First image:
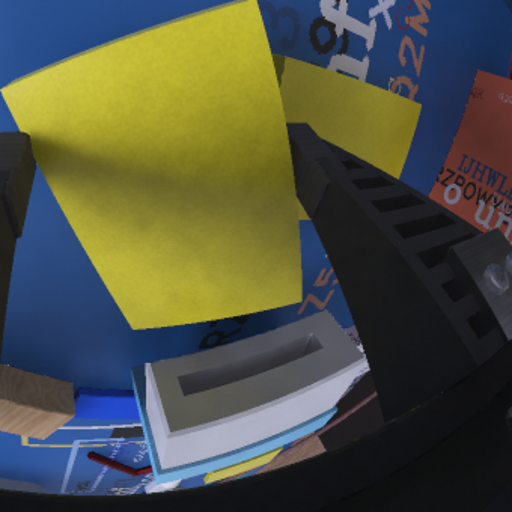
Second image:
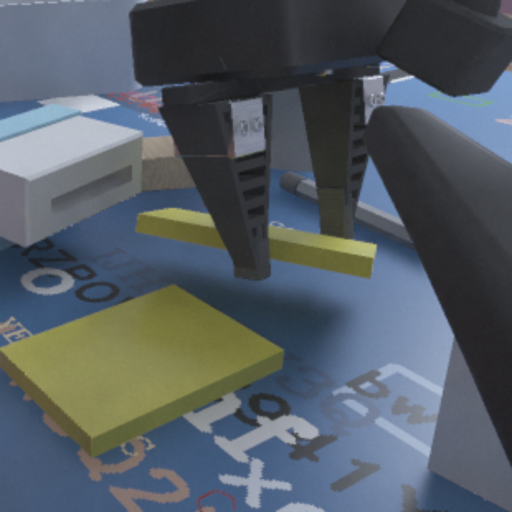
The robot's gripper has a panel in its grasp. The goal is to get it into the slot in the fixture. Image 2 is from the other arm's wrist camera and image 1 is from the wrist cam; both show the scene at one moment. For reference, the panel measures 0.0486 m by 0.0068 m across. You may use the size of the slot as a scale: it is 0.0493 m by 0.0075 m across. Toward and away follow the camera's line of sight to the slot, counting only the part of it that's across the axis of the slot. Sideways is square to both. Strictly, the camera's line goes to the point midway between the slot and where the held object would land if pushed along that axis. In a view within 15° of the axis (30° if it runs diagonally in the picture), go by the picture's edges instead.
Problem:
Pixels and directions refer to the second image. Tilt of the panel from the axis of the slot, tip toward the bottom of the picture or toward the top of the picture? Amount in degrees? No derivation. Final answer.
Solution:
8° down
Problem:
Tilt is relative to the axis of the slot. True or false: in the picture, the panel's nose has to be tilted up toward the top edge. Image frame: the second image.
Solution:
True
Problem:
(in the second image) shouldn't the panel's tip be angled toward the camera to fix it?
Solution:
no
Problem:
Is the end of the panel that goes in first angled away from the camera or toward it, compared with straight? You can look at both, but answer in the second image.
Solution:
toward
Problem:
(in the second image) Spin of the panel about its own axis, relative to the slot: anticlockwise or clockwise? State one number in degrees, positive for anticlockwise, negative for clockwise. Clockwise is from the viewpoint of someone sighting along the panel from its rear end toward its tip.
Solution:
-20
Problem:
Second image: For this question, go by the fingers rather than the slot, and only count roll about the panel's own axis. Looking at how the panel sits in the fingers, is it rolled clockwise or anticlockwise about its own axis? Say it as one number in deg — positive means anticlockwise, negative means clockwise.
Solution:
-13
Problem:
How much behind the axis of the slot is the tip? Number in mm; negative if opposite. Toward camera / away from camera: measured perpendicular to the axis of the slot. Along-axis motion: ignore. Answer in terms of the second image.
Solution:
16.0
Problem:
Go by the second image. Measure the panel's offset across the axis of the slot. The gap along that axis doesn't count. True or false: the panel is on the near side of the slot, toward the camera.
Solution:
False
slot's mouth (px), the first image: [255, 364]
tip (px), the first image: [215, 310]
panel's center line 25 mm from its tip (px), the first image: [195, 250]
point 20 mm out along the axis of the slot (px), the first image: [269, 325]
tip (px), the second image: [155, 218]
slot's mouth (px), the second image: [93, 189]
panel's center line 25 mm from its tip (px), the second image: [221, 231]
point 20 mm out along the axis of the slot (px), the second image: [135, 203]
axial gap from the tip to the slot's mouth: 20.4 mm
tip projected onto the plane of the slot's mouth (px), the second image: [113, 204]
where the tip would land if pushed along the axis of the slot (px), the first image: [207, 351]
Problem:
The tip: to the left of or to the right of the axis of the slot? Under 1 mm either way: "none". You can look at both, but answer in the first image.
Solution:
left
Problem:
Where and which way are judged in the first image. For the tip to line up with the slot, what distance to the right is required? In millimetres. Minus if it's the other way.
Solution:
16.2
